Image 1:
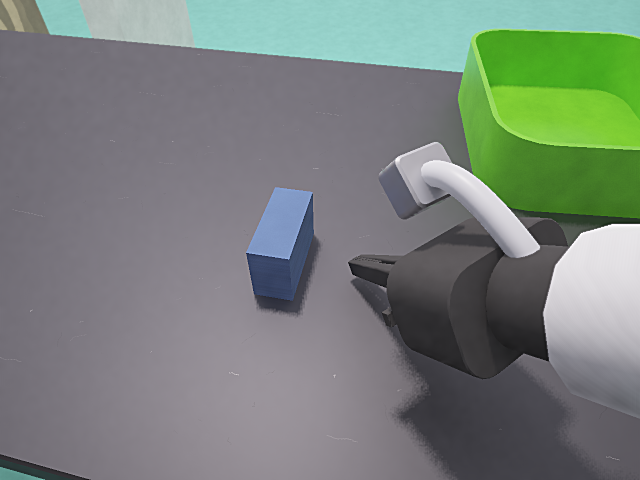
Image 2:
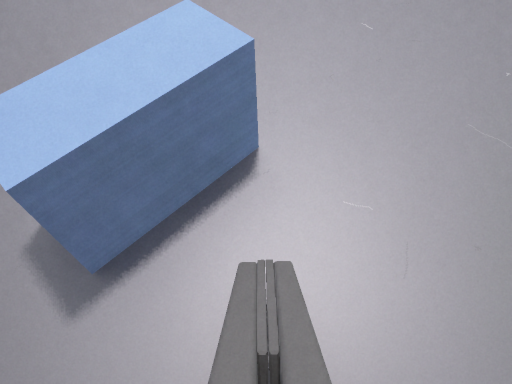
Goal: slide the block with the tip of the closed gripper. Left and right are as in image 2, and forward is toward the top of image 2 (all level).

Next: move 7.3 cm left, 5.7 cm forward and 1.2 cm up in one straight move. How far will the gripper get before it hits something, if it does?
About 3.9 cm

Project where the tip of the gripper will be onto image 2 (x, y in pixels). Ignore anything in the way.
[52, 110]
